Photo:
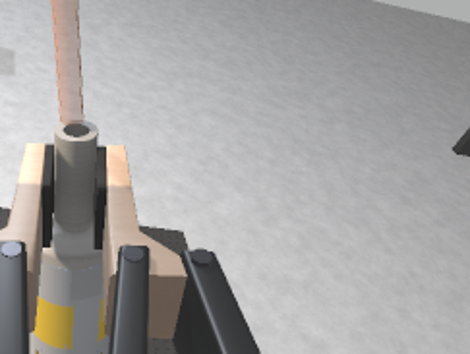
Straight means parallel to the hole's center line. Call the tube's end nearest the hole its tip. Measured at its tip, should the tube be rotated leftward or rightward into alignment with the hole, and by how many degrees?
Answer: Leftward, 5°
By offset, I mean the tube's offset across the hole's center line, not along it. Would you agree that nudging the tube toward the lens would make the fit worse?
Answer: No
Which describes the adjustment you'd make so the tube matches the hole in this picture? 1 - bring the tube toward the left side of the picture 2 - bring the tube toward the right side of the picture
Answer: 2
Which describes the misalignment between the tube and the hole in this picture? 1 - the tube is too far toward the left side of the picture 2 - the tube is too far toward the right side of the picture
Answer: 1
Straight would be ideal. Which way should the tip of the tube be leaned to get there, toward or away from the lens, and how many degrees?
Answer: Away from the lens, 6°
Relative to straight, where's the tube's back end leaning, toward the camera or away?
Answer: It's leaning away from the camera.
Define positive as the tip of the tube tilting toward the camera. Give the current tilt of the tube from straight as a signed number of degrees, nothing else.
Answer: 6
